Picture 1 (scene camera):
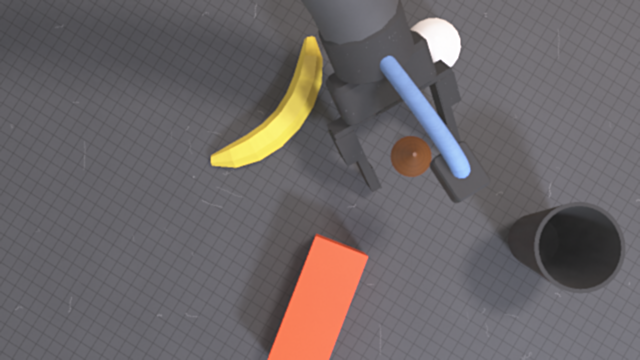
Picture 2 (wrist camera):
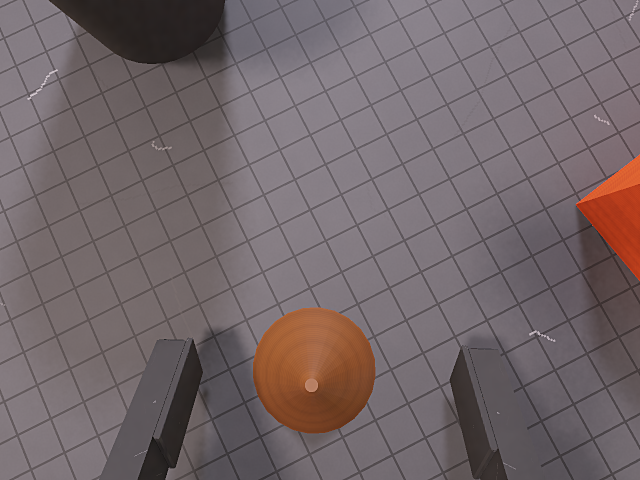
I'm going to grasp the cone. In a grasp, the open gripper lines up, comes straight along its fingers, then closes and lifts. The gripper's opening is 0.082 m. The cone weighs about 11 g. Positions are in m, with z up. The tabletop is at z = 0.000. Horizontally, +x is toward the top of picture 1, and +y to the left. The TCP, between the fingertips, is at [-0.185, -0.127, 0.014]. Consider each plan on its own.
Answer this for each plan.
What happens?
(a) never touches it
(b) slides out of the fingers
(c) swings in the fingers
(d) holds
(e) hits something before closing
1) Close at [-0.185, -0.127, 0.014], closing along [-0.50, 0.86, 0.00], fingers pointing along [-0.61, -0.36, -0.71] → b
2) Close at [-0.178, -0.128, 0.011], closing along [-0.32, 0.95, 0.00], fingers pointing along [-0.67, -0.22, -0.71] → b
